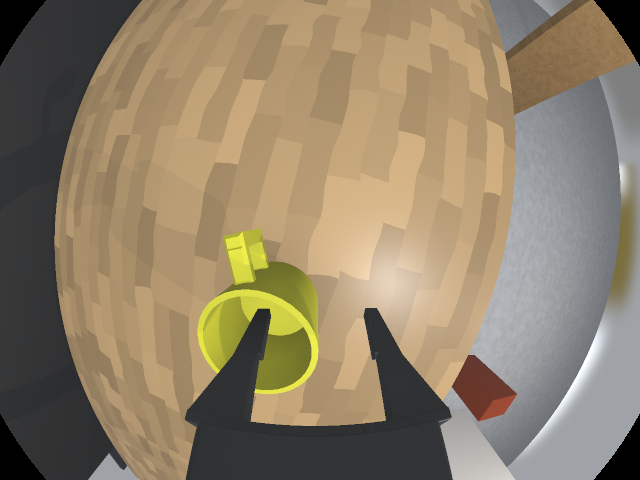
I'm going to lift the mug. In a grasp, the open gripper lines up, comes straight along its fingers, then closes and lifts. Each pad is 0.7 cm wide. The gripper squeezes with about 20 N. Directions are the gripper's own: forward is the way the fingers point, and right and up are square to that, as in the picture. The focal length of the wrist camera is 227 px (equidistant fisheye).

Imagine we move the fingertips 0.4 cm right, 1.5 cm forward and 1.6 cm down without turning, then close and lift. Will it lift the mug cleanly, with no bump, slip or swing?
Yes

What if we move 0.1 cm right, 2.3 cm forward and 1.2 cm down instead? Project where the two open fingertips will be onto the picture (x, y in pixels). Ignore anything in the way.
(279, 299) and (357, 298)

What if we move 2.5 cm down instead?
(276, 336) and (358, 336)

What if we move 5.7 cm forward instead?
(282, 257) and (352, 257)

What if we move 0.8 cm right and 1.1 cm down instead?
(286, 324) and (374, 322)

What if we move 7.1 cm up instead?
(251, 193) and (382, 193)

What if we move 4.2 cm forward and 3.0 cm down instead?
(283, 297) and (351, 297)

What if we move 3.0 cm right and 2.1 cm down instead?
(321, 334) and (402, 329)

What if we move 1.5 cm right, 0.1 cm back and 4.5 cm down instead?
(300, 353) and (375, 350)
